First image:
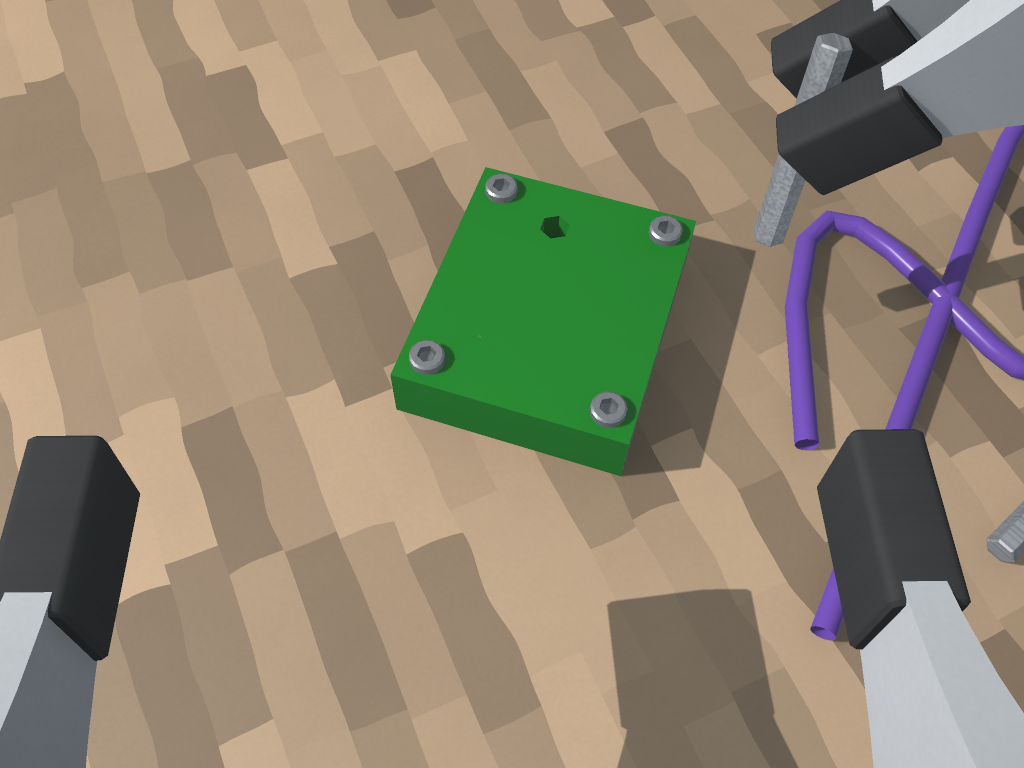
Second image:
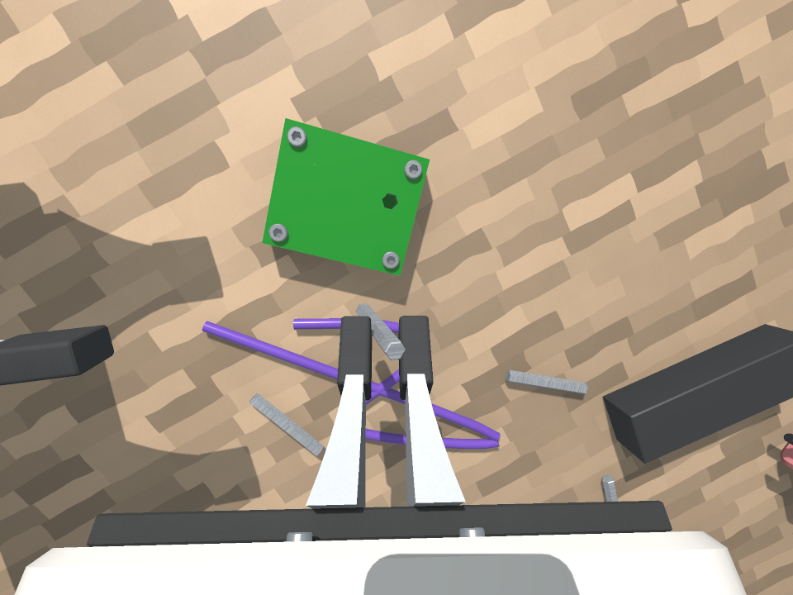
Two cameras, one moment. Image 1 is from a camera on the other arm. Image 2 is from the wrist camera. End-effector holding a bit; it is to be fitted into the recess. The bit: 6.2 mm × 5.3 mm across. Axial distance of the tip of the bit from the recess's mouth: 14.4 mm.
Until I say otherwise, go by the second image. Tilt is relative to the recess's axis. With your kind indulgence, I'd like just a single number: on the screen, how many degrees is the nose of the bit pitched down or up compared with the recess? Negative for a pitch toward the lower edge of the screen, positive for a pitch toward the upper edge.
+3.2°

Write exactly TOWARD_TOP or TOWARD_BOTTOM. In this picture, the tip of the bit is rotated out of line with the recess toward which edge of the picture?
TOWARD_TOP

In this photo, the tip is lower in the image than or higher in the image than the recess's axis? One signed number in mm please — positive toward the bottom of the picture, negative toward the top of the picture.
40.6

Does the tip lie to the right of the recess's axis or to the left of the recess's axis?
left

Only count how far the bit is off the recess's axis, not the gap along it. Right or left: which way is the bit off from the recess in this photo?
It's off to the left.

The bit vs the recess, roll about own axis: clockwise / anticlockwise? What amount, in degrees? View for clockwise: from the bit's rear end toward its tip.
14.2° anticlockwise

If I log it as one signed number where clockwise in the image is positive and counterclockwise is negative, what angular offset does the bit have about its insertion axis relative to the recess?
-14.2°

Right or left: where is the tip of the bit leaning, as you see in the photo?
left

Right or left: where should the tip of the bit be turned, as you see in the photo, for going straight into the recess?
right
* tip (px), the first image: (767, 238)
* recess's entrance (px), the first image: (554, 227)
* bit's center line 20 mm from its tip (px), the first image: (798, 149)
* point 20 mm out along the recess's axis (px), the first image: (560, 160)
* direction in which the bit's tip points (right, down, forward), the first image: [-0.08, 0.67, 0.73]
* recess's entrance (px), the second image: (390, 201)
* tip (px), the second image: (363, 310)
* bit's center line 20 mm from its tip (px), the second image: (376, 327)
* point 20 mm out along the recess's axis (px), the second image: (394, 198)
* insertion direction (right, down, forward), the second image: [-0.10, -0.20, 0.97]
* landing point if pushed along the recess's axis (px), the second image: (362, 302)
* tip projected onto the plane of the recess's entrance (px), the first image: (751, 283)
